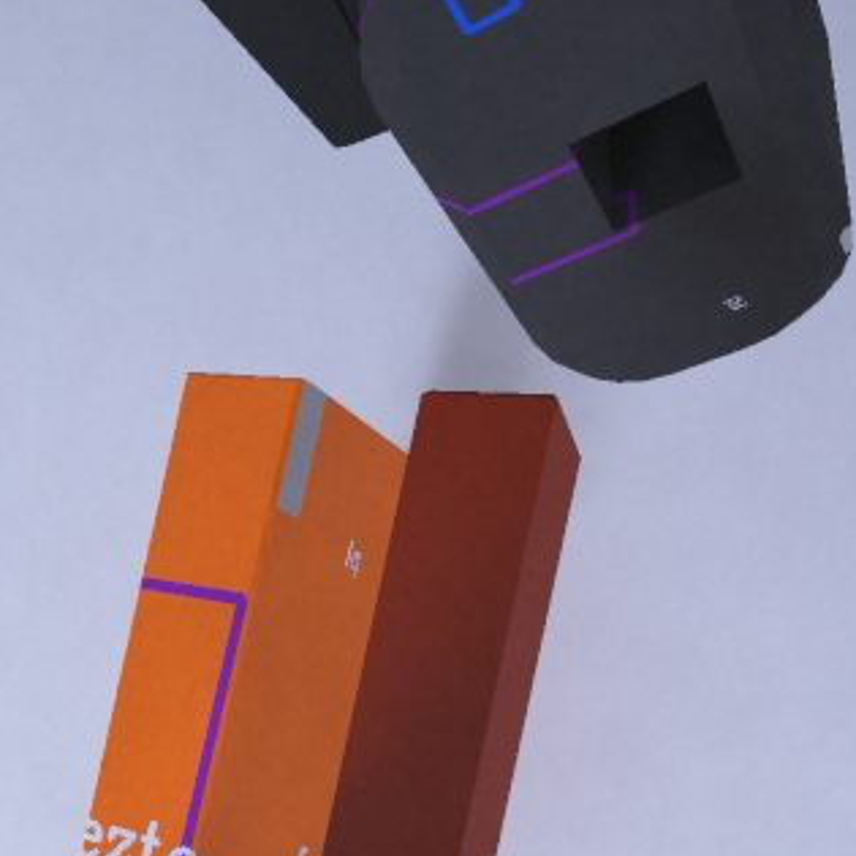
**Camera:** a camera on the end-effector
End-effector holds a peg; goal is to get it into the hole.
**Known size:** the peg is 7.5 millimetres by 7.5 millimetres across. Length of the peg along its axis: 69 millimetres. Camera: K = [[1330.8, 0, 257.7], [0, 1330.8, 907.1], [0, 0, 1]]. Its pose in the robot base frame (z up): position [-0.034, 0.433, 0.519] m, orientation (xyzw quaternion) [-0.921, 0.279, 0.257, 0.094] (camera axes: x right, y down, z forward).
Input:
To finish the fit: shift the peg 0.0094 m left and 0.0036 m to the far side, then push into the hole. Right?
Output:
Not yet. That move goes the wrong way. Swing the peg's tail end 14.8° right and 11.0° to the near side, pivoting on its tip. Roll it 12.1° counterclockwise, as seen from its tail end. Move the peg 0.0094 m right and 0.0036 m to the far side. Then slide it straight in.

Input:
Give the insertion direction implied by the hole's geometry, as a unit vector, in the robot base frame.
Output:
[0.44, 0.87, -0.21]

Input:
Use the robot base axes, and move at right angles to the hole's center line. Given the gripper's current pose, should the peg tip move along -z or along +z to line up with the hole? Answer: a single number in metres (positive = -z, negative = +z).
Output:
0.0060

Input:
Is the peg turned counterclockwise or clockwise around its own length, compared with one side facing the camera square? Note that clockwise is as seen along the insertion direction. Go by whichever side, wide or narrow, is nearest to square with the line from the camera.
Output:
counterclockwise

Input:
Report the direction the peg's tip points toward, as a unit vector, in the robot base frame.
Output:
[0.69, 0.72, -0.10]

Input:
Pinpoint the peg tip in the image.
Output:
(504, 420)

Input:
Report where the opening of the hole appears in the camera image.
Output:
(656, 161)

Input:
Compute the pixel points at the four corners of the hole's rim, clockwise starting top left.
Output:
(567, 145), (705, 80), (743, 178), (614, 232)

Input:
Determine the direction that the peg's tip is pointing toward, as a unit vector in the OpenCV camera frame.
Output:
[0.21, -0.98, 0.02]

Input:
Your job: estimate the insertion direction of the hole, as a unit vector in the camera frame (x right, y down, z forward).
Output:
[0.02, -0.96, 0.27]

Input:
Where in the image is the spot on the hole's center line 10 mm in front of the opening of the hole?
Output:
(668, 299)

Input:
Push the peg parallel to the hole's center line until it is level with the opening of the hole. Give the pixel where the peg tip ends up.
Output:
(493, 146)
